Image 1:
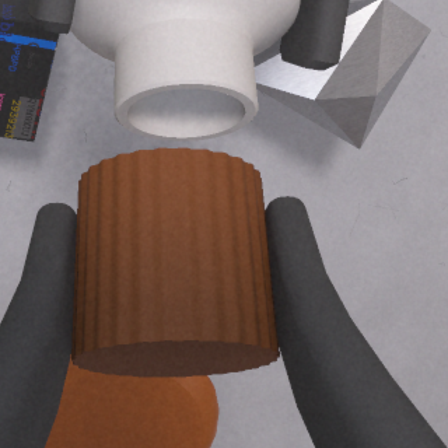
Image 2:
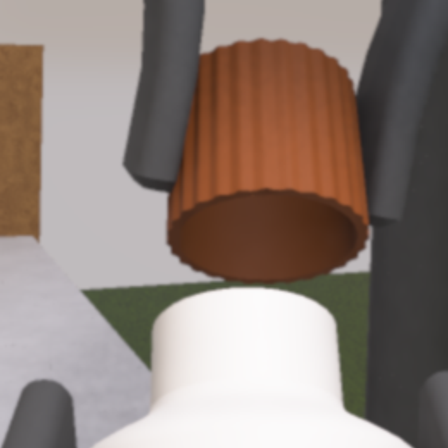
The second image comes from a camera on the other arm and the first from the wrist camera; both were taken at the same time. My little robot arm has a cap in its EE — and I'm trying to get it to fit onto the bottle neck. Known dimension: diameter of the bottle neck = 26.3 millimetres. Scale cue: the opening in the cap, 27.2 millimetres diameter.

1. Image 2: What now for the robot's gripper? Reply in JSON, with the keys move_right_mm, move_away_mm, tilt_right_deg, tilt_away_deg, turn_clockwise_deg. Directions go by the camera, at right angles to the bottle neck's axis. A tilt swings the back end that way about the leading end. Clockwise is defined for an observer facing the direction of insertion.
{"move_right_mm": -3.9, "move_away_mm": 1.0, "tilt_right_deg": -1, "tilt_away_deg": 1, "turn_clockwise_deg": 0}
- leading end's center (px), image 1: [170, 183]
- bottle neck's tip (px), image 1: [186, 114]
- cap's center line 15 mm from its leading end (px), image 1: [172, 276]
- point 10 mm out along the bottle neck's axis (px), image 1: [188, 167]
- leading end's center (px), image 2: [267, 240]
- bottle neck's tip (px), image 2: [244, 327]
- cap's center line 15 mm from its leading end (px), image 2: [264, 157]
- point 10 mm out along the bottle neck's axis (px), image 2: [242, 265]
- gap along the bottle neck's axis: 13.5 mm
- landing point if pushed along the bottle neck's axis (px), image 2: [271, 324]
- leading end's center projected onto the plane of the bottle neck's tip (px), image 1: [167, 109]

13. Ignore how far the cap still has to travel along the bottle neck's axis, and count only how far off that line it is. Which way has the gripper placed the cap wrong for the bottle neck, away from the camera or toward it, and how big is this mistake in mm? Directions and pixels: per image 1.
Toward the camera, 2.3 mm.

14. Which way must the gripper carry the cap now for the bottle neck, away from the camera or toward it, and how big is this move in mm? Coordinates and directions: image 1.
Away from the camera, 2.3 mm.

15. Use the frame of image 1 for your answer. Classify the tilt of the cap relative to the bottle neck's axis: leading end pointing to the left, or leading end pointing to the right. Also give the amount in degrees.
0.0°
